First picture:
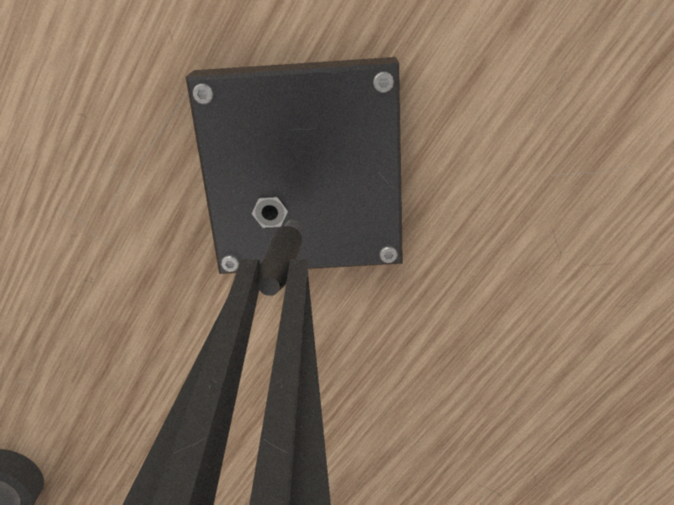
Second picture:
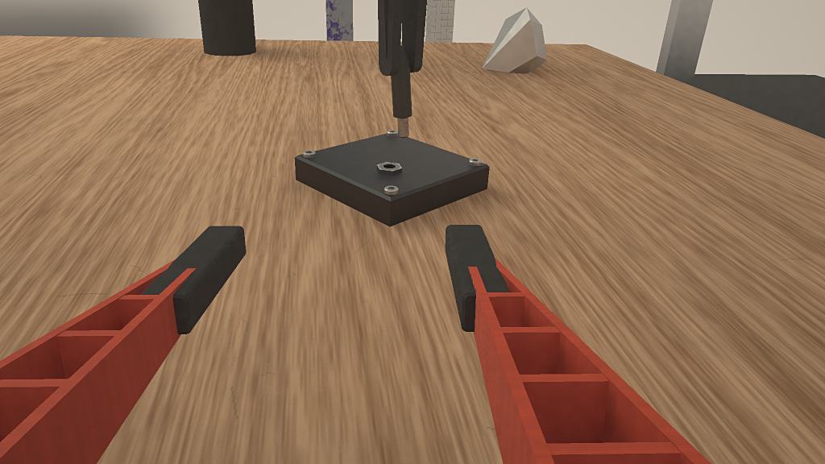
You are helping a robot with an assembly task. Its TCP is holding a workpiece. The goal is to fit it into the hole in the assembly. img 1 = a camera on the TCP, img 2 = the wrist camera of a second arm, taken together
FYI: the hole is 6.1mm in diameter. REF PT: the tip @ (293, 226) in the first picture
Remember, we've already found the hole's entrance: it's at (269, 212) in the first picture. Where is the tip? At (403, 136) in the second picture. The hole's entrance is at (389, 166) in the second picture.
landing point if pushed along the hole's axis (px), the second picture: (403, 162)
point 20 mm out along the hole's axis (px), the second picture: (390, 127)
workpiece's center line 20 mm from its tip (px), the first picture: (283, 250)
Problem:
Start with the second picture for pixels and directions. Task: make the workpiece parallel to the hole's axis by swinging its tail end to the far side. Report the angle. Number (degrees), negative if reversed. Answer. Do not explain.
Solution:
+2.3
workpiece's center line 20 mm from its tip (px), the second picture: (401, 97)
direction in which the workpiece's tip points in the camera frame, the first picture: [0.09, -0.42, 0.90]
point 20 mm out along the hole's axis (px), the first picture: (263, 235)
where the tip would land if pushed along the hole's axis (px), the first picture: (295, 211)
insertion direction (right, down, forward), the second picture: [-0.04, 0.89, 0.45]
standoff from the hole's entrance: 14 mm
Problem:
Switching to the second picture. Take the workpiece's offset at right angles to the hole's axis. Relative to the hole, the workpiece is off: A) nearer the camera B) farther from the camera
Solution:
B
